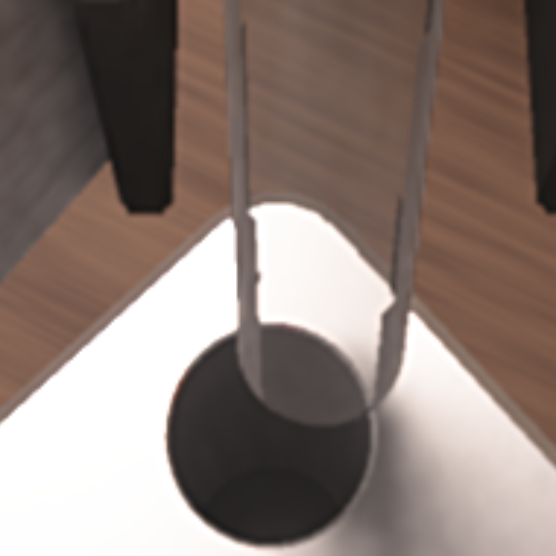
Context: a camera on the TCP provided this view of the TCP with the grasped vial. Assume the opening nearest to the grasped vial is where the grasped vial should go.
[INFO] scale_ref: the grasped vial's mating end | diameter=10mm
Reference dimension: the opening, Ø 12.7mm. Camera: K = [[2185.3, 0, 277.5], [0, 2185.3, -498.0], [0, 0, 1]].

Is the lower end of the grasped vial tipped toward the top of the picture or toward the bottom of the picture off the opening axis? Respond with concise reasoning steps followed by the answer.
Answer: Lower end at (321, 345)
30 mm back along its center line: (329, 113)
If it were straight, that would be at (331, 182)
The difference has a component of 70.7 px toward the top of the picture
At about 20.47 px/mm, that's 70.7 / 20.47 = 3.5 mm
Its rear end leans asin(3.5 / 30) = 7° that way, so its lower end points toward the bottom of the picture
Final answer: down

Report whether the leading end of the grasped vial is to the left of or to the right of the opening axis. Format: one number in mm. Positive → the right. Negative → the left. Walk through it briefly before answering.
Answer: Lower end at (321, 345), opening at (270, 432)
Gap along the axis ≈ 9.4 mm
Pushed straight in, it lands at (319, 384)
Its miss has a component of 49.0 px to the right
Scale that way ≈ 16.09 px/mm
Offset = 49.0 / 16.09 = 3.0 mm
Final answer: 3.0

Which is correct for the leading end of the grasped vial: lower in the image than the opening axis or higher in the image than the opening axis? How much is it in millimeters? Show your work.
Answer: Lower end at (321, 345), opening at (270, 432)
Gap along the axis ≈ 9.4 mm
Pushed straight in, it lands at (319, 384)
Its miss has a component of 47.7 px toward the top of the picture
Scale that way ≈ 17.0 px/mm
Offset = 47.7 / 17.0 = 2.8 mm
Final answer: higher, 2.8 mm
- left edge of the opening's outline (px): (168, 432)
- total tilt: 7°
